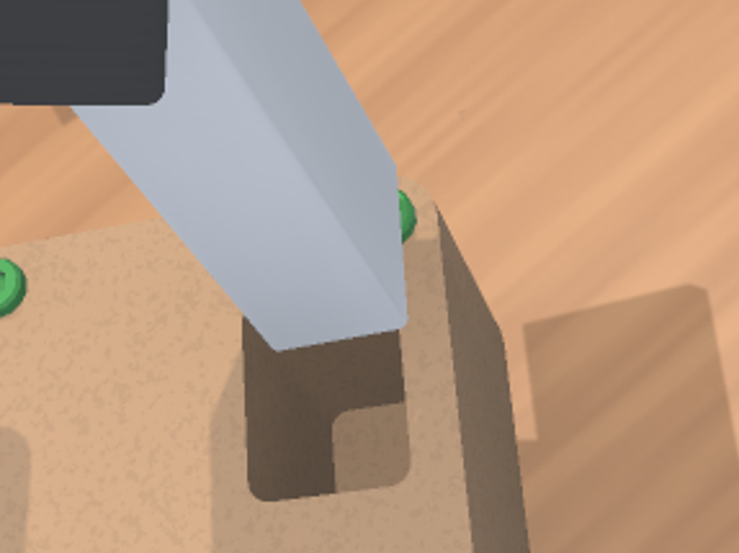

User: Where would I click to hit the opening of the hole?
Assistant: [322, 389]

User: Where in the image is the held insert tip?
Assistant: [334, 253]

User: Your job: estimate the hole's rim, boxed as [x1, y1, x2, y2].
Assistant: [240, 277, 413, 504]

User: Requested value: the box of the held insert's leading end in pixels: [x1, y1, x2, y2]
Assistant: [266, 158, 408, 352]

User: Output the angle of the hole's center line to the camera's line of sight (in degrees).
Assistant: 26

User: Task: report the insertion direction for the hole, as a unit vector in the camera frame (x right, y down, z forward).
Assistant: [0.36, 0.45, 0.82]

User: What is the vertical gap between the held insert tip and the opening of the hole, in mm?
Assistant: 8

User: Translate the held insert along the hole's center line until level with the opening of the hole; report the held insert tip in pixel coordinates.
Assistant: [355, 286]

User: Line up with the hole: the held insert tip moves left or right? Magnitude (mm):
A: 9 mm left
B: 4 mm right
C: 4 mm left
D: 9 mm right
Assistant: C

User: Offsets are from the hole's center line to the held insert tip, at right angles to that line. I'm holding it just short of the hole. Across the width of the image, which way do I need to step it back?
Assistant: To the left.

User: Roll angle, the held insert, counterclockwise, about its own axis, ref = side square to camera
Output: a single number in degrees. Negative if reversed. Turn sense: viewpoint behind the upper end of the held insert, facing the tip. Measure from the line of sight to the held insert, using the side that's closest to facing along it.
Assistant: -27

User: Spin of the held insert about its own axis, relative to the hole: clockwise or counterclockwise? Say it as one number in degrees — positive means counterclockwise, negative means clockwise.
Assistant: 0

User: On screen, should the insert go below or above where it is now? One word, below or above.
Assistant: below

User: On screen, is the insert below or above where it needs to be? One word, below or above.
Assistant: above

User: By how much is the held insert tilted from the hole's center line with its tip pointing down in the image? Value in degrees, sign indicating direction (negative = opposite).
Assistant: 4

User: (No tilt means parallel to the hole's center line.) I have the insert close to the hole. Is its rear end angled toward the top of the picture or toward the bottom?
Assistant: Top

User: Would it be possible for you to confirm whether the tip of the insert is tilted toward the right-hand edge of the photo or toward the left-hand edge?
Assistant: It is tilted toward the right-hand edge.

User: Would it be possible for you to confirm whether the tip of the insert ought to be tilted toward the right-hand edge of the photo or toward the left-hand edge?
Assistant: It ought to be tilted toward the left-hand edge.
